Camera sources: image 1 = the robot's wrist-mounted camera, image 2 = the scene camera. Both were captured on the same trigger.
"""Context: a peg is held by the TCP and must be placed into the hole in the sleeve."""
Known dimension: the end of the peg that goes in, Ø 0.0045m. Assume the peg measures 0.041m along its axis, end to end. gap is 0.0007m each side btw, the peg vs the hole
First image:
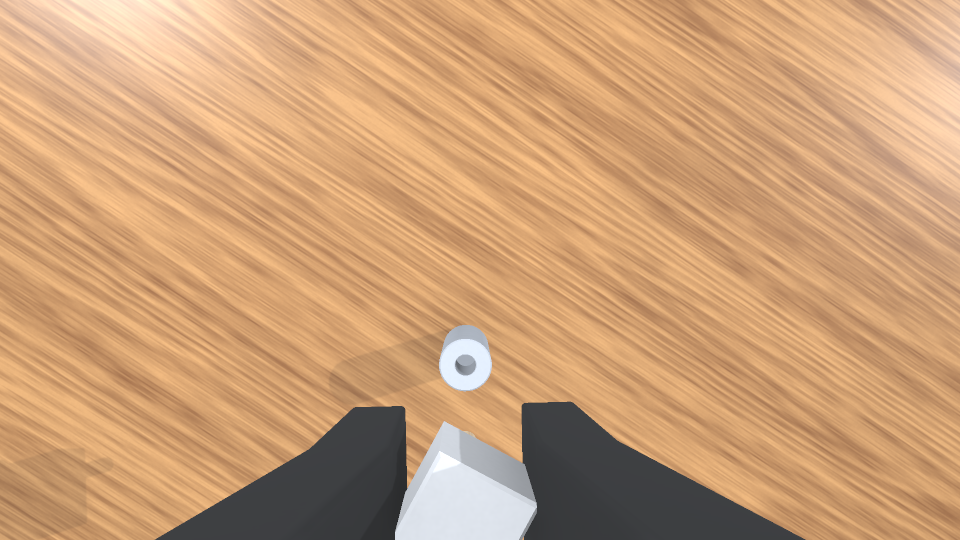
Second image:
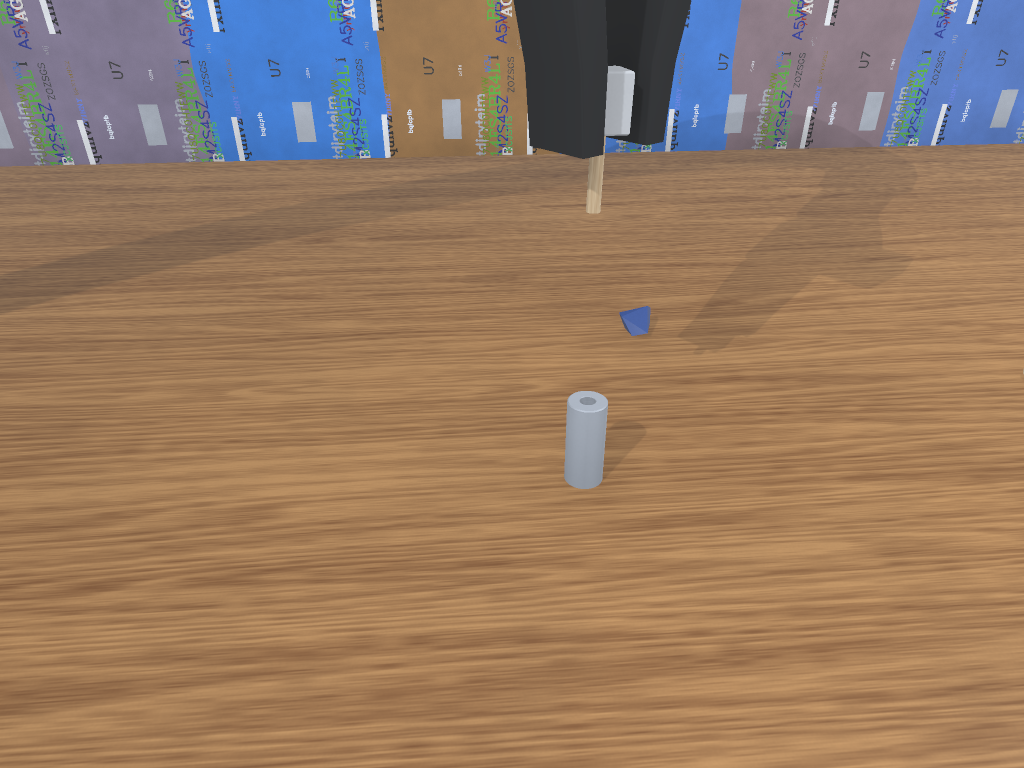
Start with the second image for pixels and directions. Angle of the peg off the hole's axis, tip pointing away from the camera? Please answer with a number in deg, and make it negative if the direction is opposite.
1
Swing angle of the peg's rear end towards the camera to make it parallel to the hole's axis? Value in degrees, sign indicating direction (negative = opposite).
-1
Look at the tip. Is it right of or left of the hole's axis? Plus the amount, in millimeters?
1.8 mm left
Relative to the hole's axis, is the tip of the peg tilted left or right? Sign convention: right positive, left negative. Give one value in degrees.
-1
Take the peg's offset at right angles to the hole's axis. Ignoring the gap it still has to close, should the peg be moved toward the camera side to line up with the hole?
Yes
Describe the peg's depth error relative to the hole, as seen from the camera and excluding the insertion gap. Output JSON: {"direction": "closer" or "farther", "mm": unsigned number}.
{"direction": "farther", "mm": 1.5}
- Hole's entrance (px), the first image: (465, 365)
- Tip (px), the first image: (464, 443)
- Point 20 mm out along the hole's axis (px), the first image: (465, 378)
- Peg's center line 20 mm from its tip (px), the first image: (464, 477)
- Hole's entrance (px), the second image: (587, 400)
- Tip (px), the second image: (593, 211)
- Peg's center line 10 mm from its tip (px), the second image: (595, 179)
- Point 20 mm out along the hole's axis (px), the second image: (590, 352)
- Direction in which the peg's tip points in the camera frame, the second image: [-0.01, 0.86, 0.52]
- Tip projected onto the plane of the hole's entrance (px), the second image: (582, 398)
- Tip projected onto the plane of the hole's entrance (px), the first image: (466, 373)
